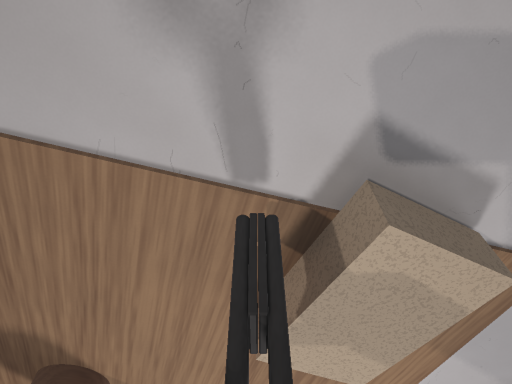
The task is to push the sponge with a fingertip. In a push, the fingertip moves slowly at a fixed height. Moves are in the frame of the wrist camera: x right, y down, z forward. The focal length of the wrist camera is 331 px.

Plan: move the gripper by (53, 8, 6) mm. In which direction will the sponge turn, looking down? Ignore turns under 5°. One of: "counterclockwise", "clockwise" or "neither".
clockwise

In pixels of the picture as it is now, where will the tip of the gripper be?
(395, 251)

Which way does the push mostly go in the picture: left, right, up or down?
right

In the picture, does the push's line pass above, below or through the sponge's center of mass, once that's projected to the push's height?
Above it

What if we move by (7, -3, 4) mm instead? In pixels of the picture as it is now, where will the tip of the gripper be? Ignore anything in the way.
(275, 224)
